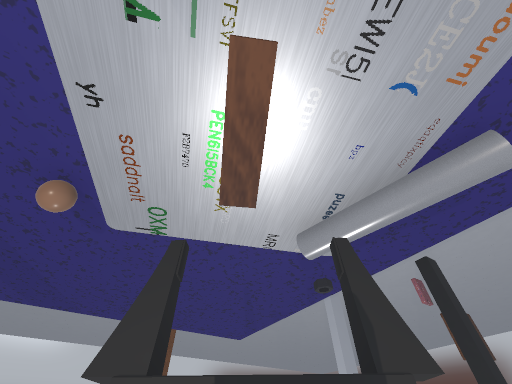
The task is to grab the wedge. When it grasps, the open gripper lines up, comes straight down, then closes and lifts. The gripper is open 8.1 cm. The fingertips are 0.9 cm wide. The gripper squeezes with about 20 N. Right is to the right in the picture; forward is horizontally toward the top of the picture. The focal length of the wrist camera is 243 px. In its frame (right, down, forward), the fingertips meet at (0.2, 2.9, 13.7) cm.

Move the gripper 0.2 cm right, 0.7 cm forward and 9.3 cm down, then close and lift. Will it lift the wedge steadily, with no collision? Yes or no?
Yes

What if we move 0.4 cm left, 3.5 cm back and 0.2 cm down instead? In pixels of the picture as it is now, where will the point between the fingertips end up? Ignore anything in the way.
(252, 269)

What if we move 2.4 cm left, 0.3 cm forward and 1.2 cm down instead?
(218, 222)

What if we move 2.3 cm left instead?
(218, 242)

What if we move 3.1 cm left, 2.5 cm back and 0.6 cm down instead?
(212, 257)

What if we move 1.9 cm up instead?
(259, 274)

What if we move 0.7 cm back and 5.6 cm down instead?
(257, 183)

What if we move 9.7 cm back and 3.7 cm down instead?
(257, 266)

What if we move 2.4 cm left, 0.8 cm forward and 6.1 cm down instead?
(224, 164)
